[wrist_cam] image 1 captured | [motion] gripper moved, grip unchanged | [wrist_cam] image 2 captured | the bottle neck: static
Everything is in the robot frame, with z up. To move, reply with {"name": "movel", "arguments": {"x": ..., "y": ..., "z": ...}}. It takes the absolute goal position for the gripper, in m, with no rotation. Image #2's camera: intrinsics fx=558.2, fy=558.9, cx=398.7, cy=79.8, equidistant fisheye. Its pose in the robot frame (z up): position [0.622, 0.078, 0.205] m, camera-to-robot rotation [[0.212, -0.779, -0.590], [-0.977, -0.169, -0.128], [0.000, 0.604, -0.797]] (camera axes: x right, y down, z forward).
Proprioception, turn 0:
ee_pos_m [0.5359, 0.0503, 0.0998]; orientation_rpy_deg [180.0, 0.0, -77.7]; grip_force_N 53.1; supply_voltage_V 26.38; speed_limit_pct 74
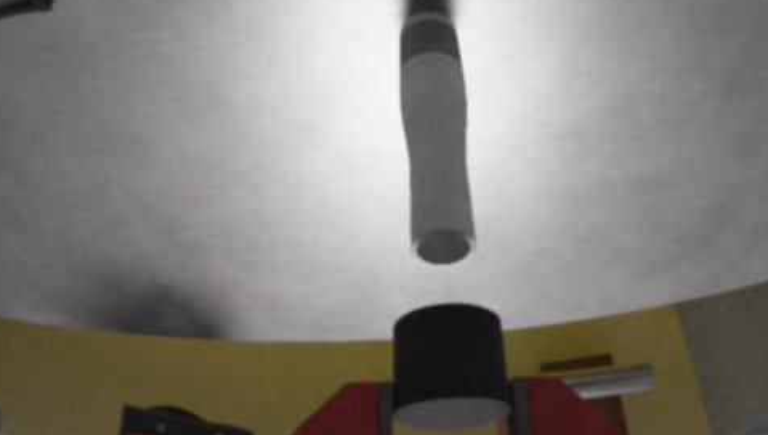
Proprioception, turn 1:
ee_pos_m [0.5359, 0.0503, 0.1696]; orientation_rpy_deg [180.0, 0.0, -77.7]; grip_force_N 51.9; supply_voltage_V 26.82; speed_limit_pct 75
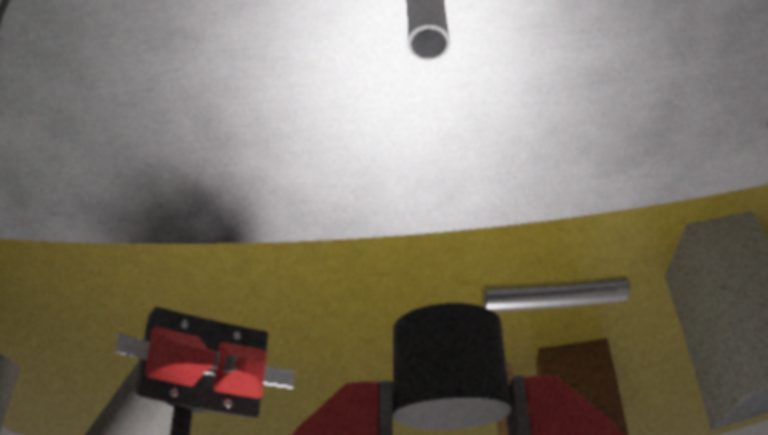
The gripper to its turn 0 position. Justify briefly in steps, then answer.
Now at [0.5359, 0.0503, 0.1696]
Move by [0.0000, 0.0000, -0.0698]
x: 0.5359 + 0.0000 = 0.5359
y: 0.0503 + 0.0000 = 0.0503
z: 0.1696 - 0.0698 = 0.0998
Final answer: {"name": "movel", "arguments": {"x": 0.5359, "y": 0.0503, "z": 0.0998}}

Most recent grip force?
51.9 N
